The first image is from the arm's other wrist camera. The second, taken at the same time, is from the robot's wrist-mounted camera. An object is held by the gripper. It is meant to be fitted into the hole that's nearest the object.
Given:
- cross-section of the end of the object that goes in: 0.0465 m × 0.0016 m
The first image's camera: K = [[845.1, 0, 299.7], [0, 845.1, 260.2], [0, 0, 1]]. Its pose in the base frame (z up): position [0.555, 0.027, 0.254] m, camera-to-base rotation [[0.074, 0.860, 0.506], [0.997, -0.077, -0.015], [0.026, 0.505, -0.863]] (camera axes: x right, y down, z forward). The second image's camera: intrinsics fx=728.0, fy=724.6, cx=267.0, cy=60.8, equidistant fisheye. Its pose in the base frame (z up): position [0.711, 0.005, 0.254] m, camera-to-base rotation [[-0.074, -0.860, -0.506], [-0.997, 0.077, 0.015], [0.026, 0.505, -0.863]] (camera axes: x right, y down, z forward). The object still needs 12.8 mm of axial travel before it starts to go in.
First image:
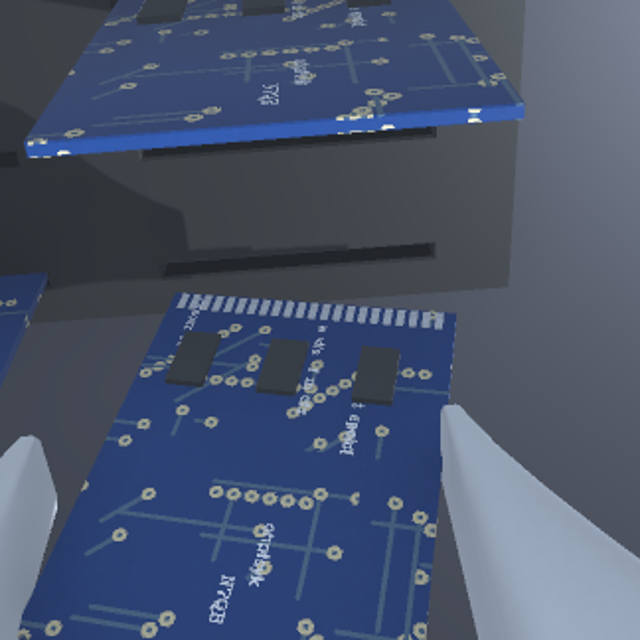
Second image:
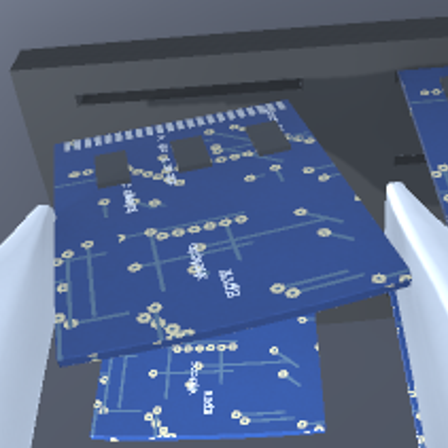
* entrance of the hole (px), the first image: x=297, y=261
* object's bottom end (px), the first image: x=311, y=305
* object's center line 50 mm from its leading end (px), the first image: x=230, y=587
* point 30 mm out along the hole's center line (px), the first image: x=302, y=365
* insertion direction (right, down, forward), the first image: [-0.03, -0.51, 0.86]
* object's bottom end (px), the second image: x=172, y=125
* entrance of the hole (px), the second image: x=187, y=93
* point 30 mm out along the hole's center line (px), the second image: x=176, y=185
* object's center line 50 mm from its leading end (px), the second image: x=224, y=279
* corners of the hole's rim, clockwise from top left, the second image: x=77, y=96, x=300, y=79, x=301, y=90, x=79, y=106
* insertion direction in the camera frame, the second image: [-0.03, -0.51, 0.86]
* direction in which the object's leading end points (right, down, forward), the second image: [-0.25, -0.34, 0.91]
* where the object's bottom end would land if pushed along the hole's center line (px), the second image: x=177, y=90
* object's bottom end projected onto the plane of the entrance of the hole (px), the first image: x=309, y=265
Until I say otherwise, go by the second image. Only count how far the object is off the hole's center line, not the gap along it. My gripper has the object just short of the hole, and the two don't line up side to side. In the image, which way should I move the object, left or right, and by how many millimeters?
Right, 2.2 mm
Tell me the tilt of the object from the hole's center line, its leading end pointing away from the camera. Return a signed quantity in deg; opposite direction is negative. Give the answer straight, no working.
12
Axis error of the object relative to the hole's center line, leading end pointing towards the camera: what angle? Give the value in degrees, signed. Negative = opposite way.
-12
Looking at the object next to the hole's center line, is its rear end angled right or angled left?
right
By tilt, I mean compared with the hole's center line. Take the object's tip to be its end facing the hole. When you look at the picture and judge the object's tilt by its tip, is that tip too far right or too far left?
The tip is too far left.
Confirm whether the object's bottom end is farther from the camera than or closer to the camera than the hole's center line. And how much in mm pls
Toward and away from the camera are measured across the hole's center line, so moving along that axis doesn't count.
closer, 0.5 mm
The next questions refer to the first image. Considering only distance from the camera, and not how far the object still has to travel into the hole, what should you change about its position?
Move it closer to the camera
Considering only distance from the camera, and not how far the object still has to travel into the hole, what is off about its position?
It is too far from the camera
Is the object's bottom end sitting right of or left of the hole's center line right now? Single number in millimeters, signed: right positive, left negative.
2.0
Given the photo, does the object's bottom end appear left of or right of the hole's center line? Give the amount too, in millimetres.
right, 2.0 mm
